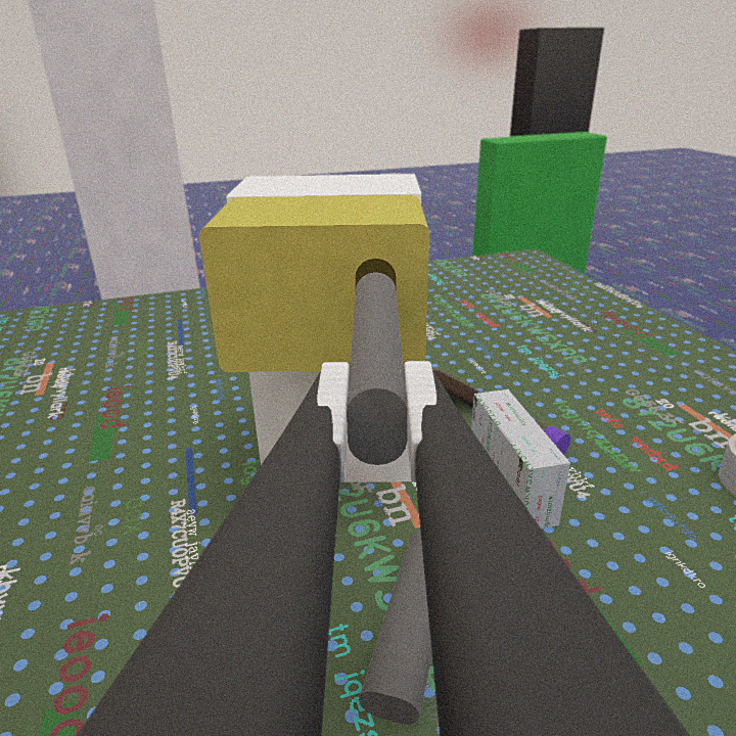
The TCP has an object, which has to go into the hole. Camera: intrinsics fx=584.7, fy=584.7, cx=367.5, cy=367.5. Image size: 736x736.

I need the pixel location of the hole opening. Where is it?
(375,287)
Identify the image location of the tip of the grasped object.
(375,301)
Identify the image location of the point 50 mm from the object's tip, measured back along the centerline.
(376,375)
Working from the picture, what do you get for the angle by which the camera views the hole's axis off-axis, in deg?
20.5 degrees
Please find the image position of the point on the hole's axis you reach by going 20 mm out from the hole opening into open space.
(375,310)
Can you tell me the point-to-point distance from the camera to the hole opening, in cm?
20.3 cm
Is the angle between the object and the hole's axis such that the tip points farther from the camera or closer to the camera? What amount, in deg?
0.0 degrees
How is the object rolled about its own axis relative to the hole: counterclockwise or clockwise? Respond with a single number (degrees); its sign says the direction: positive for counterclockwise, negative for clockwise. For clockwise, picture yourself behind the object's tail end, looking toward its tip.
0.0
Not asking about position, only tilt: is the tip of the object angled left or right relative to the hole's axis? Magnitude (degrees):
0.0 degrees
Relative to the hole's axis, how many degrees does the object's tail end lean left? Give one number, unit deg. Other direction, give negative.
0.0
